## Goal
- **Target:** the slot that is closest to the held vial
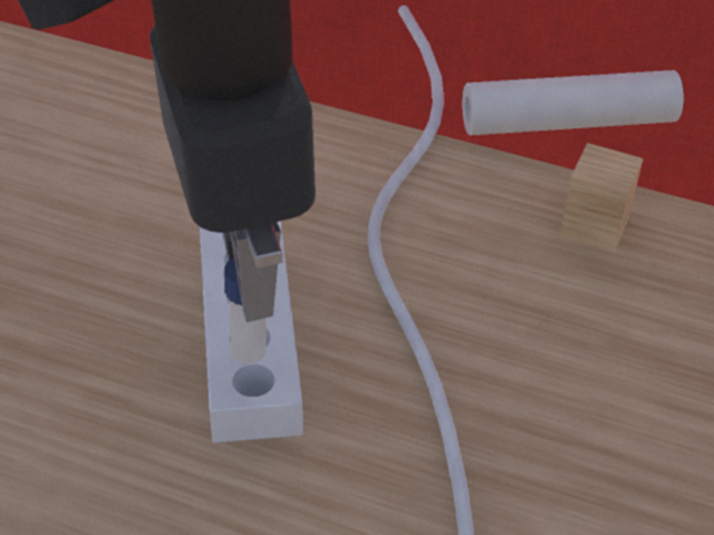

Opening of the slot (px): (253, 380)
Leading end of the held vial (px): (248, 352)
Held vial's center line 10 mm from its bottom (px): (248, 335)
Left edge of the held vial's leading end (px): (232, 353)
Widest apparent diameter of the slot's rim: 43 px
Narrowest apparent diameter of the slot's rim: 32 px
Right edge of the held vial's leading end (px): (264, 352)
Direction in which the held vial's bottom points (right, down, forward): [-0.06, 0.74, 0.67]
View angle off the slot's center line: 40°
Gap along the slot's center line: 13.4 mm
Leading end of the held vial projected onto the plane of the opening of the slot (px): (249, 373)
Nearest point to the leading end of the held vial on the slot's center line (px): (252, 359)
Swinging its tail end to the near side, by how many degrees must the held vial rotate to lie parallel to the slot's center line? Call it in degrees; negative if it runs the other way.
3
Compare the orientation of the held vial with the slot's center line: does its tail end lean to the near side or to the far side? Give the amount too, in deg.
3° to the far side
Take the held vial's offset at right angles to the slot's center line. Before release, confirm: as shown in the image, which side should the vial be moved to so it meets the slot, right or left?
Right
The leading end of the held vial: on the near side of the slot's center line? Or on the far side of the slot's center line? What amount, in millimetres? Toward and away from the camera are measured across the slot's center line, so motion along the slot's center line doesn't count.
3.8 mm to the far side
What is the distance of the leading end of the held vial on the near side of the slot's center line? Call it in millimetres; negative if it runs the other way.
-3.8
